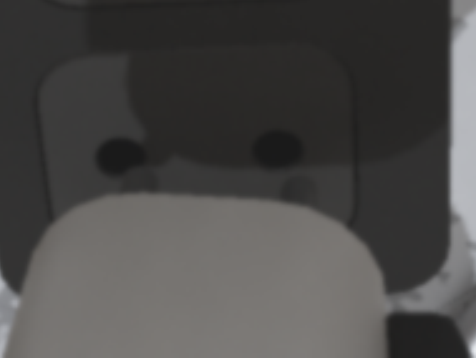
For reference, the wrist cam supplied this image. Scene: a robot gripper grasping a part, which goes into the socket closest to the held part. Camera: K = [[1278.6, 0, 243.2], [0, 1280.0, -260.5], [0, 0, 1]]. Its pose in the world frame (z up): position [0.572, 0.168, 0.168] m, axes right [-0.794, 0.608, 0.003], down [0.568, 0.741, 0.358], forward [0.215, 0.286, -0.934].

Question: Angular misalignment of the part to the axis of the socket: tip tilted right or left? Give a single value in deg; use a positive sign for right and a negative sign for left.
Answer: 4
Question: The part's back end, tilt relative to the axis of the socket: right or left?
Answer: Left
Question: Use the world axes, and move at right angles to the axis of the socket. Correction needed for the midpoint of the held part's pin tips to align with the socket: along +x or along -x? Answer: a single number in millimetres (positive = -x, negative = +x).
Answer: -1
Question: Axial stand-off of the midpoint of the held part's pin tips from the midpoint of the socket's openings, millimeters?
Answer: 3 mm
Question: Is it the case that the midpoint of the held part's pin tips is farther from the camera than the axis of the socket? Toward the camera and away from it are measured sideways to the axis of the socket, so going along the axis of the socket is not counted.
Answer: Yes
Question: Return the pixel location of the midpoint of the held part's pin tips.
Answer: (220, 183)
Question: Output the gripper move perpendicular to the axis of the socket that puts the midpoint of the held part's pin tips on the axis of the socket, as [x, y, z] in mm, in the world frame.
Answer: [1.1, -2.8, 0.0]
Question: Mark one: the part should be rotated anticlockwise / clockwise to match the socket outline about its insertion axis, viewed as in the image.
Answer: anticlockwise
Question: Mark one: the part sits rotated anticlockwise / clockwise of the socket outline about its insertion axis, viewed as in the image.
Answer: clockwise
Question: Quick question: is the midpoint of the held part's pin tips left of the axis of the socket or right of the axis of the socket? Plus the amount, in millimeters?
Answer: 3 mm right
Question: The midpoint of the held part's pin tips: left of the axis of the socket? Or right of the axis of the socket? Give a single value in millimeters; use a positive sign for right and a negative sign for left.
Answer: 3
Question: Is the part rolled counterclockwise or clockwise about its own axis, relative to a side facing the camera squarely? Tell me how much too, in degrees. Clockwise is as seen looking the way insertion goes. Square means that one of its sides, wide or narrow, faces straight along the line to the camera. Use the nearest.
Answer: 6° counterclockwise
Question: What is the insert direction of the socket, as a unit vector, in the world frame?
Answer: [0.00, 0.00, -1.00]
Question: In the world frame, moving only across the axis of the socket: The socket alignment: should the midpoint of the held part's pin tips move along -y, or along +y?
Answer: -y
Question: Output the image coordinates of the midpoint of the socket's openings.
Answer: (199, 155)
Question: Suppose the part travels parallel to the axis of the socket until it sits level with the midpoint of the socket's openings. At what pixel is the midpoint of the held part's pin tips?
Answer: (220, 165)
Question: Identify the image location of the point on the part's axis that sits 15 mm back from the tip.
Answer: (208, 277)
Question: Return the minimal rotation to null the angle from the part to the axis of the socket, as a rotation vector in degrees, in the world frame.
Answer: [-2, -3, 0]
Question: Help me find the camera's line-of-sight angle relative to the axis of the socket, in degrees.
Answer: 39
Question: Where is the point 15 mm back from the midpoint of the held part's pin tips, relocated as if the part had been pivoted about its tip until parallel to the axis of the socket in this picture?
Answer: (218, 277)
